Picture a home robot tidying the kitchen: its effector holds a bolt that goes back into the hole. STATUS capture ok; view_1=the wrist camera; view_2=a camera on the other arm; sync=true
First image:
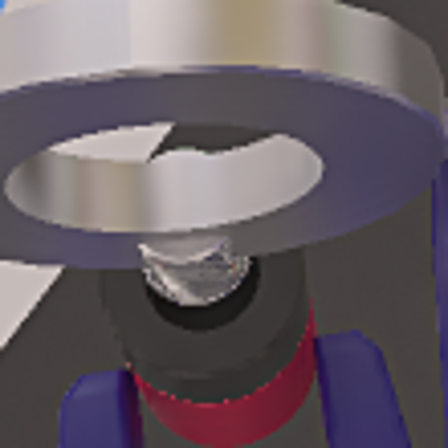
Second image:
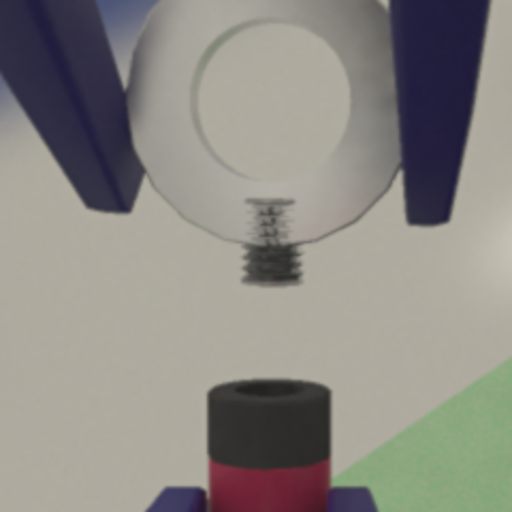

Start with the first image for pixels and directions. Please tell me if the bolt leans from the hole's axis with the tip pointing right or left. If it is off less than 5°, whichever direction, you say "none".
none

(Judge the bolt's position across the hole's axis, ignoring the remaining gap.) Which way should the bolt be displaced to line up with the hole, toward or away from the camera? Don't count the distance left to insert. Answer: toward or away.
away

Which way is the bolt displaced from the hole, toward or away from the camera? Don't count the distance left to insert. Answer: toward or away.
toward
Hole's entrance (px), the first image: [202, 273]
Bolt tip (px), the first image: [197, 251]
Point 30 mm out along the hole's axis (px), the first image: [159, 135]
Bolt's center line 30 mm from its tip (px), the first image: [148, 93]
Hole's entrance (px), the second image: [269, 389]
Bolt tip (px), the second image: [272, 283]
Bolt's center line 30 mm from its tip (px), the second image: [272, 30]
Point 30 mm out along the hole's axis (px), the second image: [269, 147]
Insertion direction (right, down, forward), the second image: [-0.01, 0.99, 0.13]
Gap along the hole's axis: 13.6 mm
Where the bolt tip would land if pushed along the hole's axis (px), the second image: [273, 393]
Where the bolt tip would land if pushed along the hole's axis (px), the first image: [213, 305]
